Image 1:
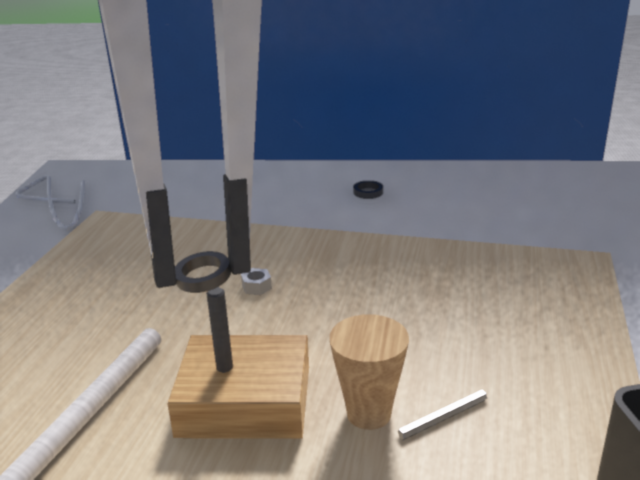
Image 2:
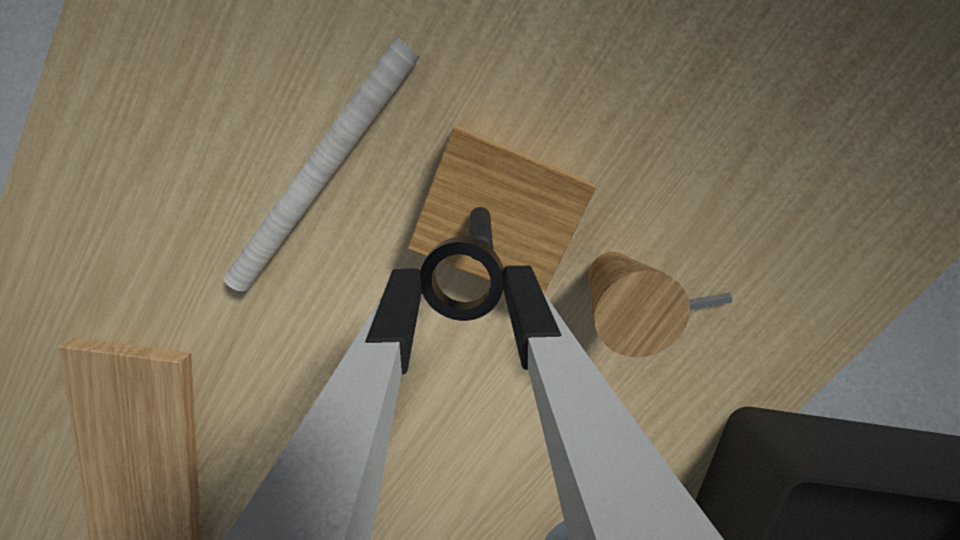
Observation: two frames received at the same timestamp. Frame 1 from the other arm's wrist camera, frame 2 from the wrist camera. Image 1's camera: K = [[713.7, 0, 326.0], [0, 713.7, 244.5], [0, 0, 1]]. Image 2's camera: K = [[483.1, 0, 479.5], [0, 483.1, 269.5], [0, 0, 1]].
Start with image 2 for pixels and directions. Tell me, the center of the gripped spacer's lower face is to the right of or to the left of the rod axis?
left
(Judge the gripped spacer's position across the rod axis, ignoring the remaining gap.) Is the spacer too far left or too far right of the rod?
left
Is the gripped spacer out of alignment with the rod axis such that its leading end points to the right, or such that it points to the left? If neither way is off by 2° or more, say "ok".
right
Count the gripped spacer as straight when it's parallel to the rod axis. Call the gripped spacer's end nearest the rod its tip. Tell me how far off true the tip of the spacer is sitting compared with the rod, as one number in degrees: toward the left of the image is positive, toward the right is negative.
-6°
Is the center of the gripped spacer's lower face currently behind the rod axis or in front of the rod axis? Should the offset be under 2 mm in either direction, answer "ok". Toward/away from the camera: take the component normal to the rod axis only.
behind
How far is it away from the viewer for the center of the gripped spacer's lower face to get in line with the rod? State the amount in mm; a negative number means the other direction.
-4.6
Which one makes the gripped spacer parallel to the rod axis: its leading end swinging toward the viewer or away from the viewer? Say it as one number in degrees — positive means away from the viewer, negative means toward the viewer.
+1
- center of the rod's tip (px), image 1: (215, 290)
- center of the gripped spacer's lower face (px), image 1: (203, 276)
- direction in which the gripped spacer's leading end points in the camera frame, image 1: [0.13, 0.84, 0.52]
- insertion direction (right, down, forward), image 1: [0.03, 0.88, 0.48]
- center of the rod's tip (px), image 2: (480, 249)
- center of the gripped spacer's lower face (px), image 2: (463, 275)
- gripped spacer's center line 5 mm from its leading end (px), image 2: (461, 282)
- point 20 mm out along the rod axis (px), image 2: (480, 272)
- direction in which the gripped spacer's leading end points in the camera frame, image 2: [0.11, -0.35, 0.93]
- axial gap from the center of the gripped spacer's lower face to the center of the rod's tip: 10.6 mm
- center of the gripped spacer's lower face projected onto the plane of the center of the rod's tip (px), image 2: (464, 263)
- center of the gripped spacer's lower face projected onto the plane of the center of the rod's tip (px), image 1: (206, 298)
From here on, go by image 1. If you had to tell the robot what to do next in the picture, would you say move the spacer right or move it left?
I'd say move it right.
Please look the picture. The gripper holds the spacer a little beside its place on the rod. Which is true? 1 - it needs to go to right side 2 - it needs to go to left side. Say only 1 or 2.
1
